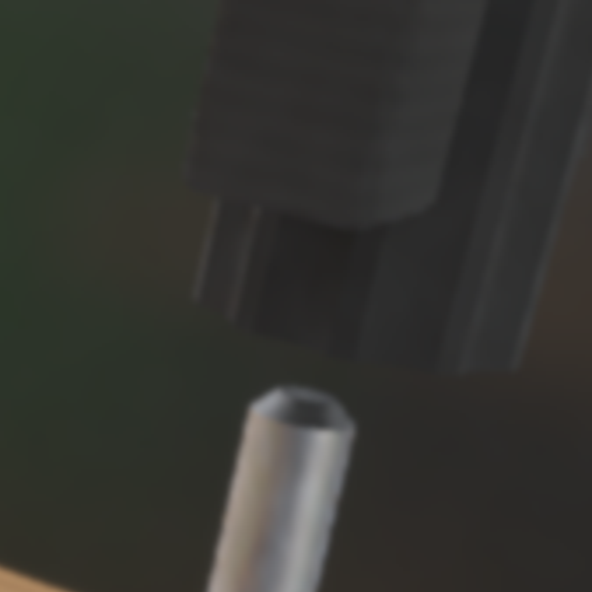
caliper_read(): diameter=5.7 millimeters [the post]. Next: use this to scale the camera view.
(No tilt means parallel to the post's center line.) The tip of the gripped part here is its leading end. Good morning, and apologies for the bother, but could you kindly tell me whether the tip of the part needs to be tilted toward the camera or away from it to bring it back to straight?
Toward
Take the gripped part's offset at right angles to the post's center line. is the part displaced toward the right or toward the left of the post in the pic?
toward the right
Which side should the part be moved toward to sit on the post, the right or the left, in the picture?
left
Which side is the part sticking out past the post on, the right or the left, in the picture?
right
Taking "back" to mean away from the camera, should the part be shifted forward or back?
back
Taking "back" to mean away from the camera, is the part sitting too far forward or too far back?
too far forward
